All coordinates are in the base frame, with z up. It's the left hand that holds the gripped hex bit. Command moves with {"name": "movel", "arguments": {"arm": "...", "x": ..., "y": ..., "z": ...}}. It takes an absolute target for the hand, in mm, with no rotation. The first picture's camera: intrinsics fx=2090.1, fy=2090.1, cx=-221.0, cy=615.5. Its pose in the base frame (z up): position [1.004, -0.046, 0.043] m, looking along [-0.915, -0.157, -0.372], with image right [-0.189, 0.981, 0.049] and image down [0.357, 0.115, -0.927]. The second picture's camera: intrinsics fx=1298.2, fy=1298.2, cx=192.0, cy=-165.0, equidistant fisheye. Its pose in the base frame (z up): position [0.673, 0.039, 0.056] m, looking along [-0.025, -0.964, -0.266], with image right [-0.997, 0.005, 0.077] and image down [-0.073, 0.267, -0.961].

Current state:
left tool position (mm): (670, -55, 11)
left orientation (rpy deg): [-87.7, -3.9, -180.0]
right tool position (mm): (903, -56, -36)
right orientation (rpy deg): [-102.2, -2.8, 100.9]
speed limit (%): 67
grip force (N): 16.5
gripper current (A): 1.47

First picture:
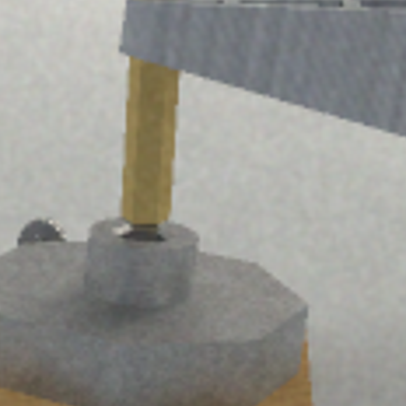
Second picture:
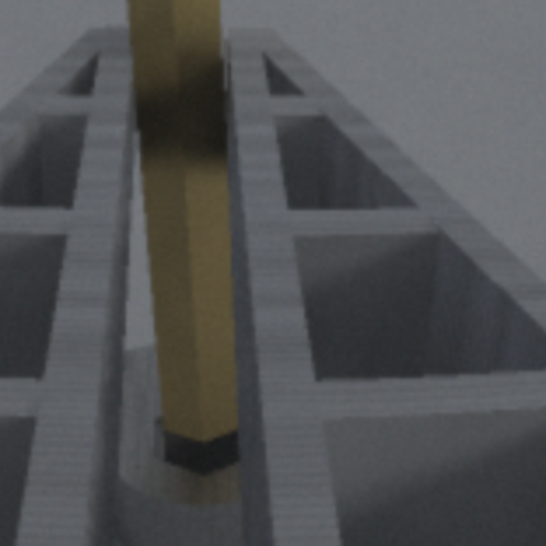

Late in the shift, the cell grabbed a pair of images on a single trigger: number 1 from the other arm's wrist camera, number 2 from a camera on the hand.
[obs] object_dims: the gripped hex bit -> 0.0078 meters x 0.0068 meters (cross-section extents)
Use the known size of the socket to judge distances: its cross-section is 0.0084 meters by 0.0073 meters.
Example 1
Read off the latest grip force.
16.5 N

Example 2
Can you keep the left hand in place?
{"name": "movel", "arguments": {"arm": "left", "x": 670, "y": -55, "z": 11}}
